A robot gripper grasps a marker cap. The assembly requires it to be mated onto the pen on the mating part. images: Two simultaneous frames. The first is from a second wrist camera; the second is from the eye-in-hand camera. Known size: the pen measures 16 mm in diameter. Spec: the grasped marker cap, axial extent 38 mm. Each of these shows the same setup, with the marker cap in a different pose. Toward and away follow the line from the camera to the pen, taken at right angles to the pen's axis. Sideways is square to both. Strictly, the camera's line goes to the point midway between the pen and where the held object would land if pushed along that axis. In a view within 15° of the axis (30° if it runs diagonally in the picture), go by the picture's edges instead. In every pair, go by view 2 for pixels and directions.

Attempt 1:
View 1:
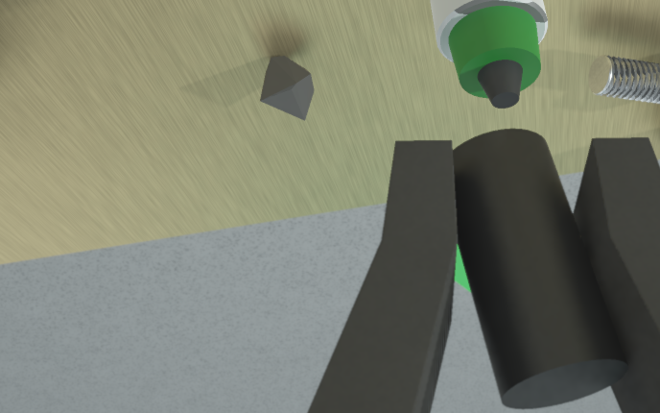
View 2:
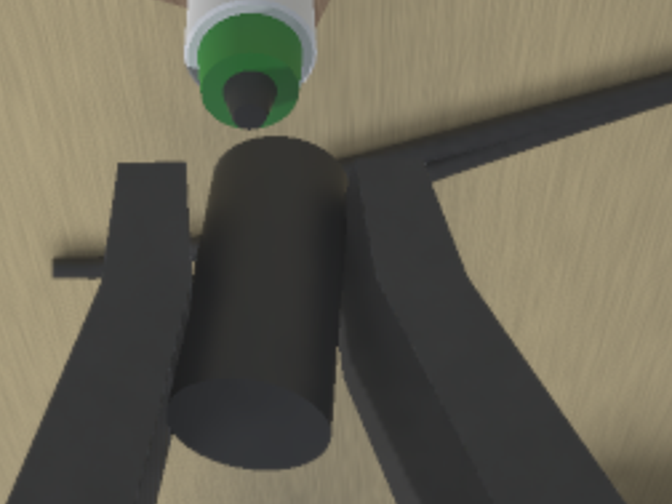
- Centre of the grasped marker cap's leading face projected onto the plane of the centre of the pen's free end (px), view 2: (278, 124)
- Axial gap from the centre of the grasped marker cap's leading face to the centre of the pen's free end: 12.4 mm

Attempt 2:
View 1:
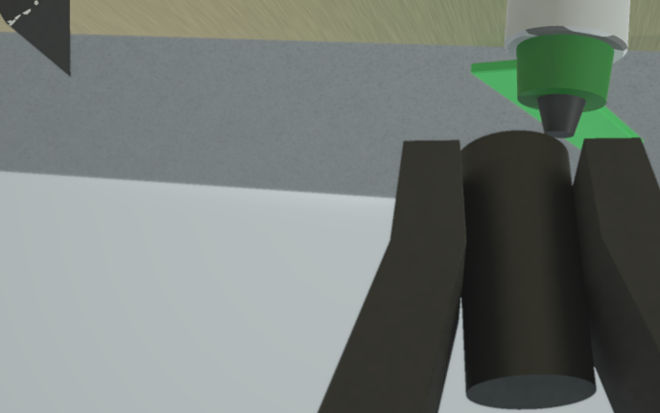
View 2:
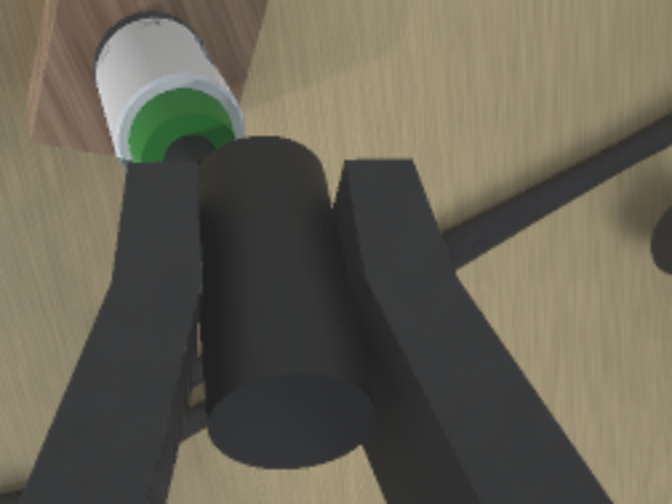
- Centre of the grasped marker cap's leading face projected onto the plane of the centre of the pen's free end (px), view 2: (249, 171)
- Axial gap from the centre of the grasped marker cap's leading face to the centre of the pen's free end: 4.8 mm

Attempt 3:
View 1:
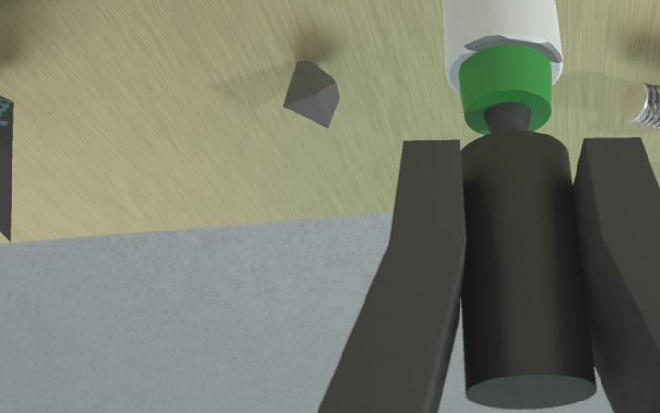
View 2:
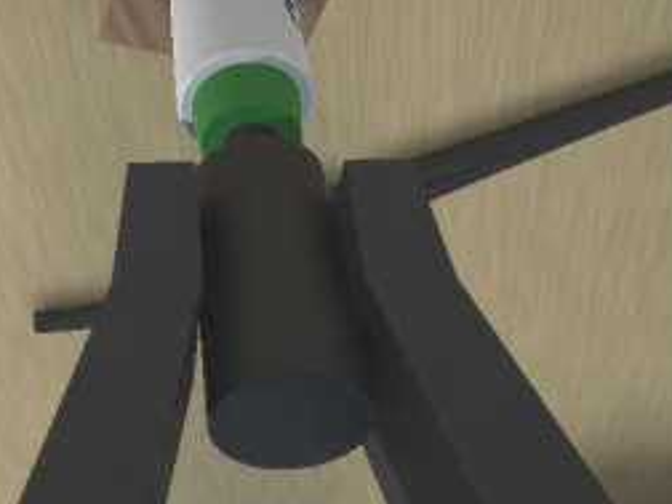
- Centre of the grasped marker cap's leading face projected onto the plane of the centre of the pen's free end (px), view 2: (255, 171)
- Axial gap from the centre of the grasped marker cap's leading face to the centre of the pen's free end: 2.9 mm

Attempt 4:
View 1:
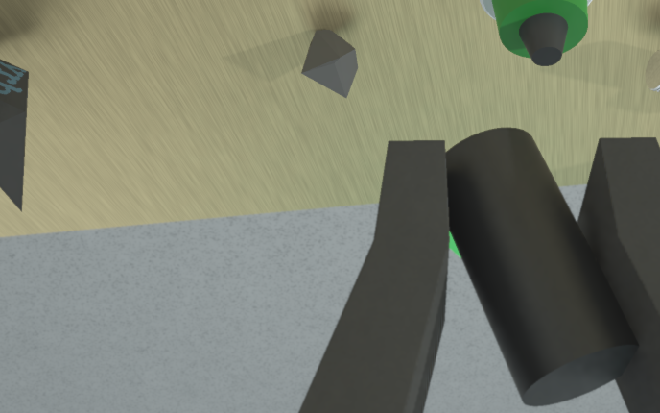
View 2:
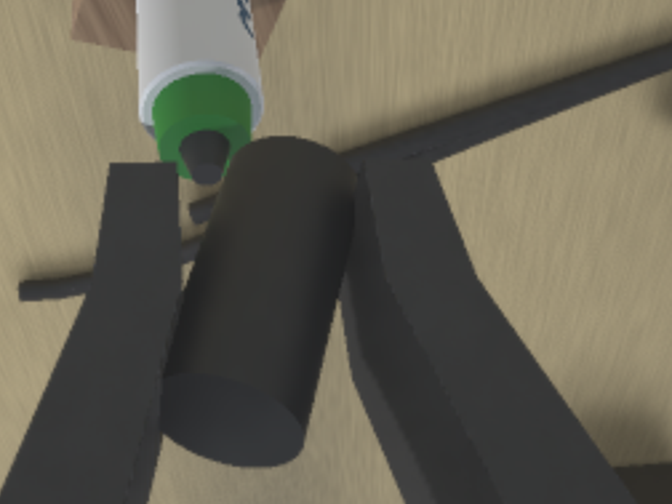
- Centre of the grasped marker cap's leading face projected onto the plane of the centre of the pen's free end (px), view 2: (283, 120)
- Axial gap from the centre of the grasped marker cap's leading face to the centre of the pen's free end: 12.9 mm

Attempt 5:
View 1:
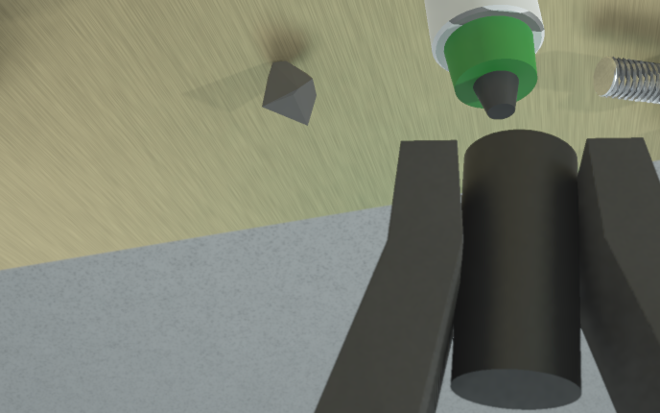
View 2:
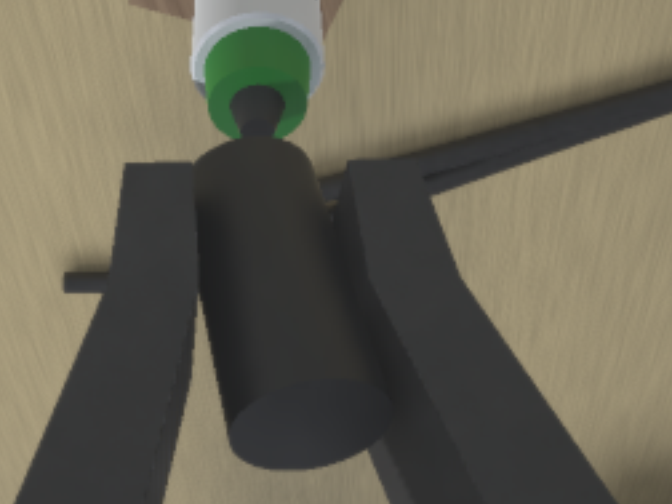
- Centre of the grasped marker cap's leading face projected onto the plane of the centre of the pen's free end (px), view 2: (246, 135)
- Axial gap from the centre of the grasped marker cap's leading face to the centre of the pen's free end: 10.2 mm
